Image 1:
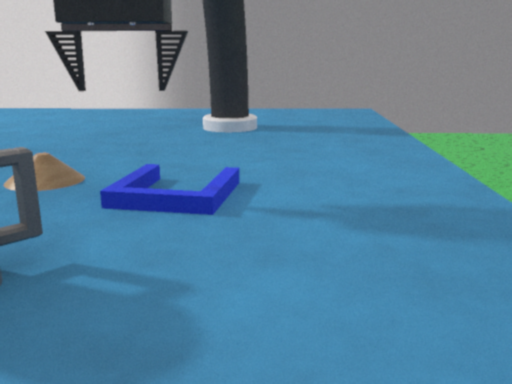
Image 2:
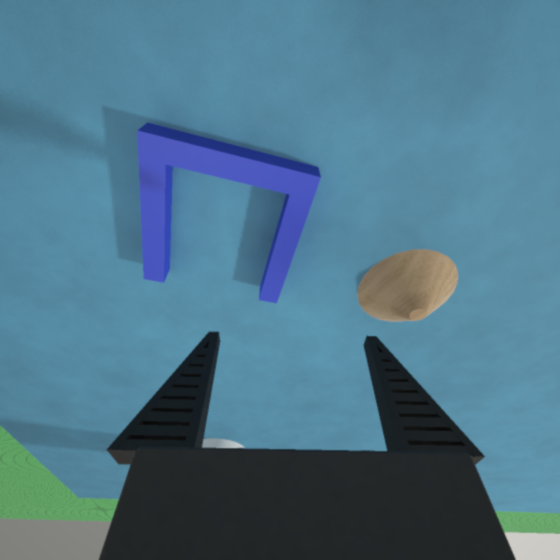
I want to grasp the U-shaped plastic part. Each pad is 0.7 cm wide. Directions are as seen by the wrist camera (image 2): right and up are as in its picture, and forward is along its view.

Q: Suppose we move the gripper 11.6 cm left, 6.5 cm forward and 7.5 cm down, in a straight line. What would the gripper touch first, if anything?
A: Nothing
